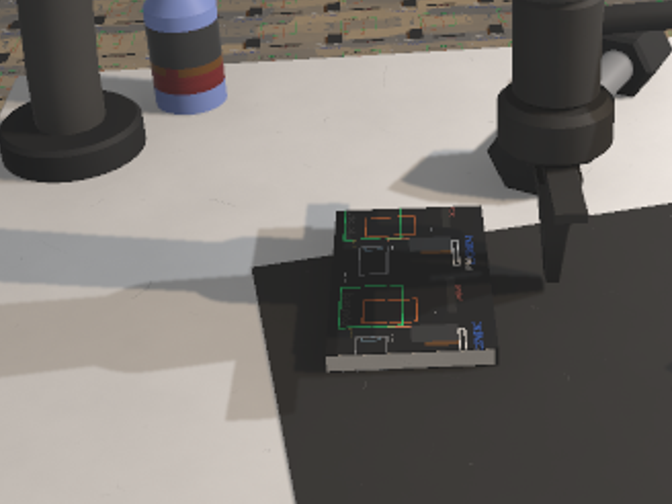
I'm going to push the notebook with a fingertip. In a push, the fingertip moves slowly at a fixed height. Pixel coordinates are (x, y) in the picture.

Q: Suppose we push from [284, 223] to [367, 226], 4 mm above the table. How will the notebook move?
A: It slides, and turns clockwise by about 10° (seen from above).
